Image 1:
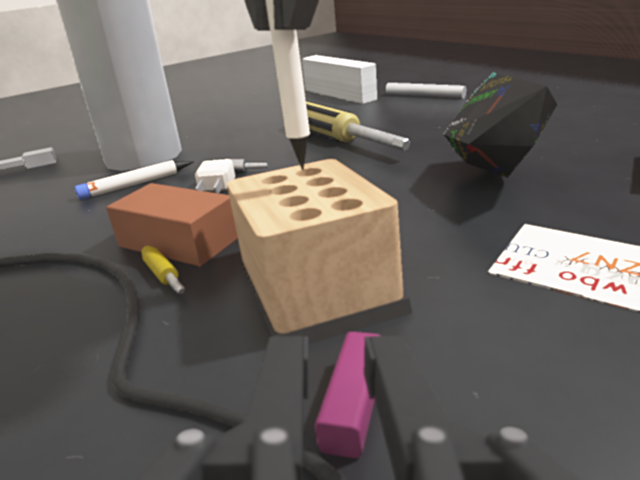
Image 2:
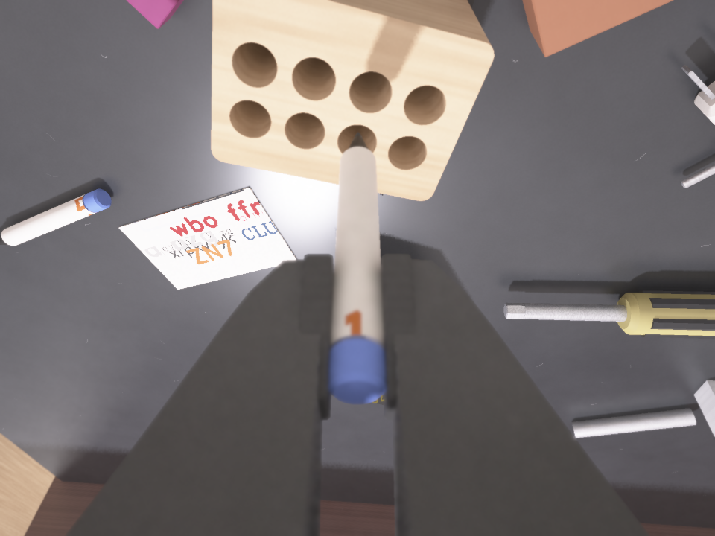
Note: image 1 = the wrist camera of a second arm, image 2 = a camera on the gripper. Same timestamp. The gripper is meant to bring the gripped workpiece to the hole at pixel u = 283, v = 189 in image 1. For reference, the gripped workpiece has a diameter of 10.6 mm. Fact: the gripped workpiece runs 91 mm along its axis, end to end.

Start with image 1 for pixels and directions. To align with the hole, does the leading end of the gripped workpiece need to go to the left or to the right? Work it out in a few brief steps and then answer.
Leading end at (302, 169), hole at (283, 189)
Gap along the axis ≈ 8.0 mm
Pushed straight in, it lands at (305, 185)
Its miss has a component of 21.9 px to the right
Scale that way ≈ 2.13 px/mm
Offset = 21.9 / 2.13 = 10.3 mm
Answer: left

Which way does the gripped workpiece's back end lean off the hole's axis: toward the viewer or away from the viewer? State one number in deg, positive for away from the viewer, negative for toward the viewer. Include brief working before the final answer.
If it were straight, the gripped workpiece would be seen about 73° from end-on
It's seen about 73° from end-on
Its back end leans 73 - 73 = 0°
Answer: 0
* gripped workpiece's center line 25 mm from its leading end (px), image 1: (295, 115)
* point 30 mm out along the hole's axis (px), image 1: (273, 126)
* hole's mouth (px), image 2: (370, 93)
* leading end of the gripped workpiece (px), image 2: (358, 133)
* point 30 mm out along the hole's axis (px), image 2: (372, 143)
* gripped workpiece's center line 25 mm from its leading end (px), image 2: (358, 179)
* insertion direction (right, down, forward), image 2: [0.00, -0.72, 0.69]
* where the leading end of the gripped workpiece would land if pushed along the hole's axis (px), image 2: (358, 121)
